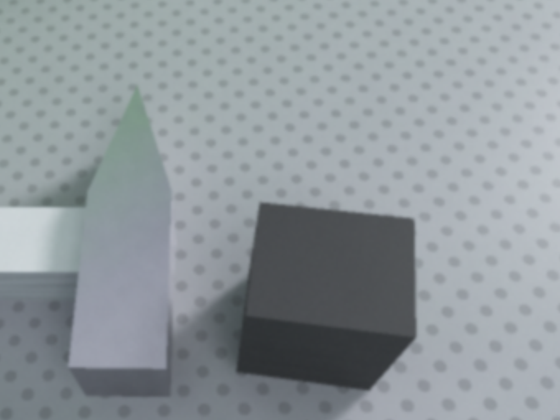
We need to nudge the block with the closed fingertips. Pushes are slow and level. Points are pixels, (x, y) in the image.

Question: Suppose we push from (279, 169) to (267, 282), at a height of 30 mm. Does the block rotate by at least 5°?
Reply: Yes
